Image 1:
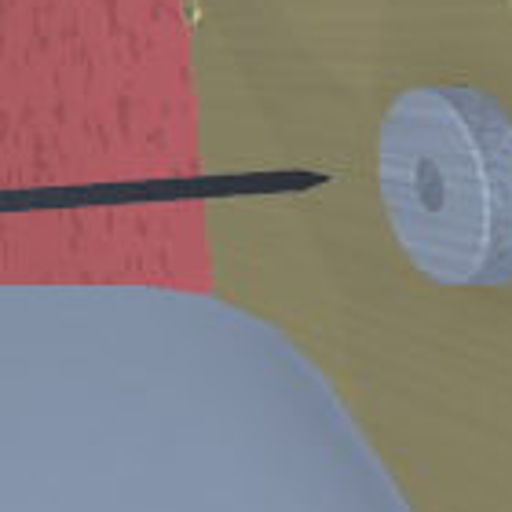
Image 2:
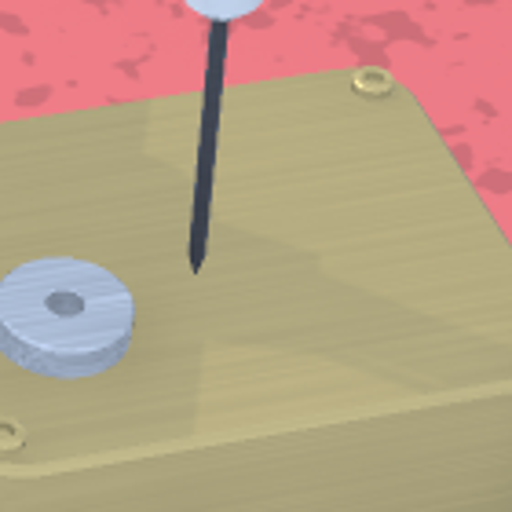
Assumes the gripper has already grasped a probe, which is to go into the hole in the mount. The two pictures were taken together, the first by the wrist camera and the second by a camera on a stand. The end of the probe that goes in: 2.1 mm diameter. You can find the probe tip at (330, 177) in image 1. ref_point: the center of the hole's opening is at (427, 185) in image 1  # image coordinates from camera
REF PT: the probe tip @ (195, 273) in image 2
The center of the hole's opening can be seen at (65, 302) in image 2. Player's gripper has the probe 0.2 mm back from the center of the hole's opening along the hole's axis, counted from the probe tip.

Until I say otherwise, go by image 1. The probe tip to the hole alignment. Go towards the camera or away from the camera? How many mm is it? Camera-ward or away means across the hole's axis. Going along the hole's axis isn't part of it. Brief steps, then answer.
Image 1: tip at (330, 177), hole at (427, 185)
Image 2: tip at (195, 273), hole at (65, 302)
Let g be the gap along the axis, d the offset away from image 1's camera, and s the offset downward in image 1
s ≈ -0.9 mm
In image 1 it looks 8.3 mm out along the axis: 0.87 g + 0.5 d = 8.3
In image 2 it looks 14.5 mm across the axis (right is positive): 0.85 d - 0.53 s = 14.5
Solving: g = 0.1 mm, d = 16.5 mm
=> towards, 16.5 mm
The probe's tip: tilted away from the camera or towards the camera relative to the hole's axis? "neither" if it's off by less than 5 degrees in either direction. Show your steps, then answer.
If it were straight, the probe would be seen about 63° from end-on
It's seen about 60° from end-on
Its rear end leans 63 - 60 = 3° towards the camera, so its tip points away from the camera
=> neither
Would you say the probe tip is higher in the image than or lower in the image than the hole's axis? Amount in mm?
higher, 0.9 mm
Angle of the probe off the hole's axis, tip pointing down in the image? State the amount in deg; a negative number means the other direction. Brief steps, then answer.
Tip at (330, 177)
20 mm back along its center line: (135, 192)
If it were straight, that would be at (128, 184)
The difference has a component of 7.8 px down in the image
At about 10.97 px/mm, that's 7.8 / 10.97 = 0.7 mm
Its rear end leans asin(0.7 / 20) = 2° that way, so its tip points up in the image
=> -2
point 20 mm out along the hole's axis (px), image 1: (201, 192)
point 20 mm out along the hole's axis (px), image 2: (86, 170)
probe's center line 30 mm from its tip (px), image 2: (215, 69)
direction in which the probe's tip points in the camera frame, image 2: [0.06, 0.66, 0.75]
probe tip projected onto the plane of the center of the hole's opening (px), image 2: (194, 274)
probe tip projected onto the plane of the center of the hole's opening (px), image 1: (332, 177)
